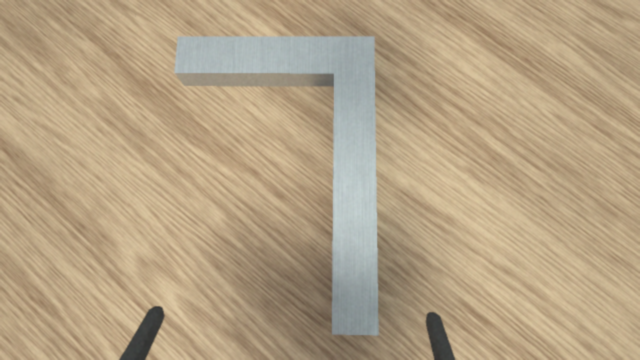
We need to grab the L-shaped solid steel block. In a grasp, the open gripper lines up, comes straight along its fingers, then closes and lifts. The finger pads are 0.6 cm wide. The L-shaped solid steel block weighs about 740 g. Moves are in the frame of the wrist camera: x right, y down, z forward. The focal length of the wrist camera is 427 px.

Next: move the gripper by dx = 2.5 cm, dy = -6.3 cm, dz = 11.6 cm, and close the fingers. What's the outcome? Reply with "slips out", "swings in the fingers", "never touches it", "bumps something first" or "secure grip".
secure grip
